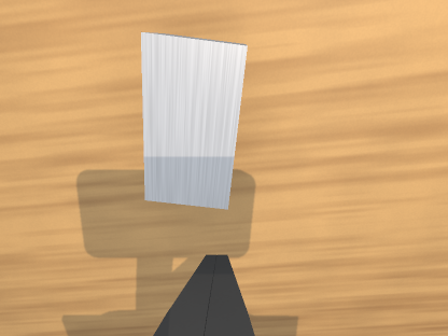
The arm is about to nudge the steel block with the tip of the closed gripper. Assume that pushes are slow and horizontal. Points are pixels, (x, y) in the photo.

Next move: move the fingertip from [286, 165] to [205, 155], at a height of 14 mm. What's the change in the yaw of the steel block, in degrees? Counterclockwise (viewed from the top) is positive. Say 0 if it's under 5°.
-26
